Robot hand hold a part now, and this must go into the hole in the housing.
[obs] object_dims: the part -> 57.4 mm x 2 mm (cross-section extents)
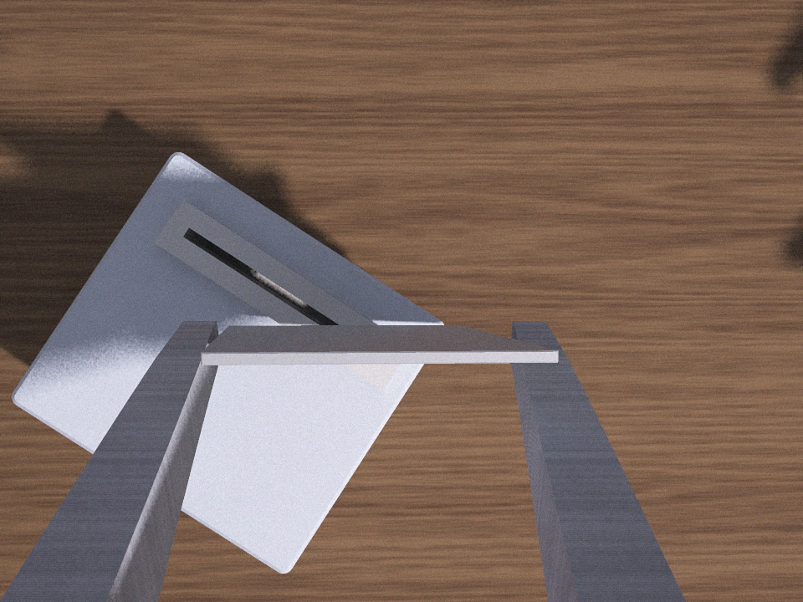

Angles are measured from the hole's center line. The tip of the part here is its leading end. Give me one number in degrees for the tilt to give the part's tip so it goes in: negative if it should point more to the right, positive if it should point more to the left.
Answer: -5°

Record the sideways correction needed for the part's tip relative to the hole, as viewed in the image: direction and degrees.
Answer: Right, 5°

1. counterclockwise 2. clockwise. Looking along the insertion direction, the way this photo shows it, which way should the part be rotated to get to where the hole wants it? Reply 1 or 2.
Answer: 2

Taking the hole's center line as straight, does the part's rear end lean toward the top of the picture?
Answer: no

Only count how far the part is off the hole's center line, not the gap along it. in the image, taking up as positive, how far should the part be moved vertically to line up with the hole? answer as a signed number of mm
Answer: +9 mm

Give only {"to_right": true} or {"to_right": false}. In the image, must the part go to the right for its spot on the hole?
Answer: {"to_right": false}

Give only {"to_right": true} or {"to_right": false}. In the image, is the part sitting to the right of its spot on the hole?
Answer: {"to_right": true}
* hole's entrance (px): x=283, y=295
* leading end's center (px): x=346, y=329
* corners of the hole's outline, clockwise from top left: x=189, y=227, x=382, y=353, x=377, y=362, x=183, y=236
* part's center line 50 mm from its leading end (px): x=364, y=343

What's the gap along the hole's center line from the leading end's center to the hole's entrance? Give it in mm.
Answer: Hard to tell when looking along the axis: roughly 0 to 13 mm. A look from the side would settle it.
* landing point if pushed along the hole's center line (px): x=346, y=329
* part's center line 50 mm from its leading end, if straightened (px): x=343, y=332
